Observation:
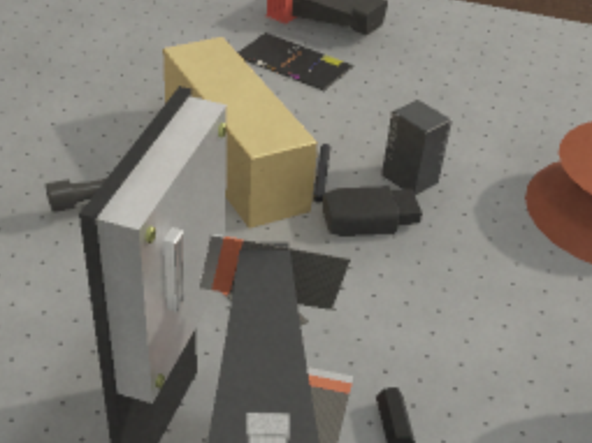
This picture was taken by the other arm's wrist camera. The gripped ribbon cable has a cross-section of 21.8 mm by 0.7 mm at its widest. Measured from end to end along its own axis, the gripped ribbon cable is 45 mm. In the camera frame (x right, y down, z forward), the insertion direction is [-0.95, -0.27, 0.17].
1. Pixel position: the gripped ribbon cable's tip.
(204, 261)

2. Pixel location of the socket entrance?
(180, 272)

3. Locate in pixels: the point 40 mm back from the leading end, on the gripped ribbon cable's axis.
(327, 282)

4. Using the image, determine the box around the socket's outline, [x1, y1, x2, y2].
[178, 240, 182, 302]

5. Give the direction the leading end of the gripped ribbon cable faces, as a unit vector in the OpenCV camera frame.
[-0.97, -0.14, -0.18]

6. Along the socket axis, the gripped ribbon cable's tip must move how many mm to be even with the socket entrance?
2.8 mm

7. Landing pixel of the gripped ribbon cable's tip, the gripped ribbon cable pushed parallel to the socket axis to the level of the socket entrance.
(196, 259)

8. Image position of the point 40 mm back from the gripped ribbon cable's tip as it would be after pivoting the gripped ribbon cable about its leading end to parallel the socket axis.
(326, 293)

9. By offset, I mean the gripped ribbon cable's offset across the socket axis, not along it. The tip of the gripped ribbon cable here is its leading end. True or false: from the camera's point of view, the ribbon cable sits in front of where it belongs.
False

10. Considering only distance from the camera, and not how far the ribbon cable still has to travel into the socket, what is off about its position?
It is too far from the camera

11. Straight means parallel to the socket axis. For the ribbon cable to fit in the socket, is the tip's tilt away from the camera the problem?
No

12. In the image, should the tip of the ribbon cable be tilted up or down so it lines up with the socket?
up

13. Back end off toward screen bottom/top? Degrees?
Toward screen top, 5°

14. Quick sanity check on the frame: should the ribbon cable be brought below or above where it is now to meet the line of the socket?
Below

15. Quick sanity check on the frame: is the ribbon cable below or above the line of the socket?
Above
